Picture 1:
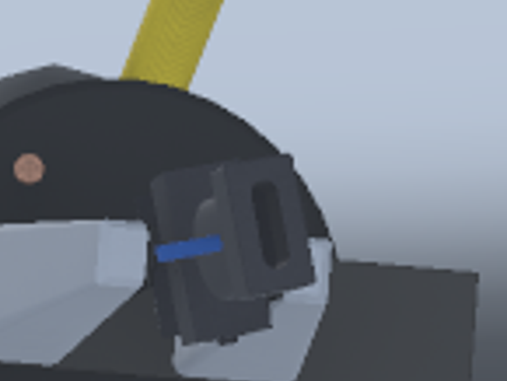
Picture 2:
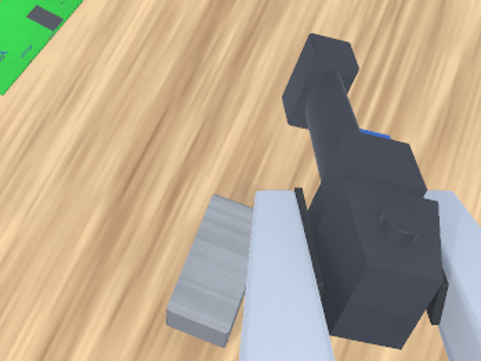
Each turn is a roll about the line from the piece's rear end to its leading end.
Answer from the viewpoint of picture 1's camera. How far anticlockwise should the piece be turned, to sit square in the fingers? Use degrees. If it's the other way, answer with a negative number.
-16
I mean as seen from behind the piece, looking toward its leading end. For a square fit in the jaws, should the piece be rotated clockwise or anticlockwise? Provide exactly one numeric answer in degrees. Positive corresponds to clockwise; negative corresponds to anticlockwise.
-16
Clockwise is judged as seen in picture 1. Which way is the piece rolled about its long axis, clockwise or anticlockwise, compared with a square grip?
Anticlockwise
